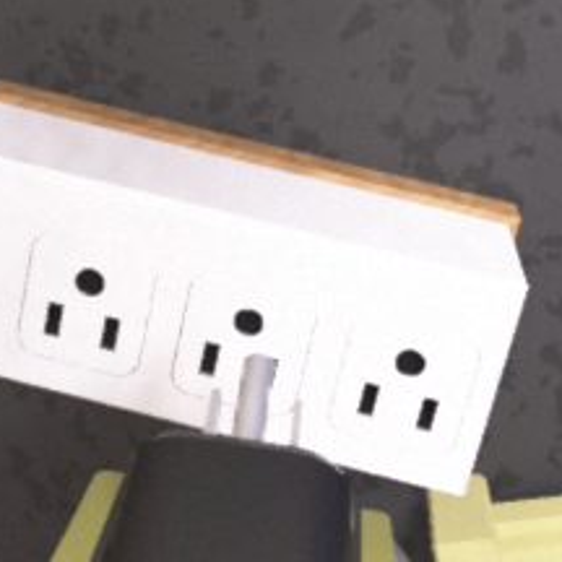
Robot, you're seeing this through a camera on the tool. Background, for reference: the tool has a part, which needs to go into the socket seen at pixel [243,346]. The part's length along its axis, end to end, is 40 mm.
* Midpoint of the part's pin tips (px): (258, 383)
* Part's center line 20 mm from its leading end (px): (237, 525)
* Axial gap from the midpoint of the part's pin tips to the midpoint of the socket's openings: 47.4 mm
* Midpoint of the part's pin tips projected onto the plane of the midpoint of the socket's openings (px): (284, 224)
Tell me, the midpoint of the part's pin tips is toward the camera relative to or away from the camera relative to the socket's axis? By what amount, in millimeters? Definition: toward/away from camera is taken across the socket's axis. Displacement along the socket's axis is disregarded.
Toward, 29.9 mm
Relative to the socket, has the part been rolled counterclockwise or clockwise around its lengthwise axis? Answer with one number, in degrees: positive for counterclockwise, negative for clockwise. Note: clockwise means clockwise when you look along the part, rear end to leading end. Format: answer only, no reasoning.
8
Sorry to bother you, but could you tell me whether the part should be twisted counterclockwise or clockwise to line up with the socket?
Clockwise
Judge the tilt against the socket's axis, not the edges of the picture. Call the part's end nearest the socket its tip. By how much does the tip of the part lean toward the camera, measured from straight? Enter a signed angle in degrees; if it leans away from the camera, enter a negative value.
19°
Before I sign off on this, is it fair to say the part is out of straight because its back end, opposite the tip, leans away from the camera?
Yes
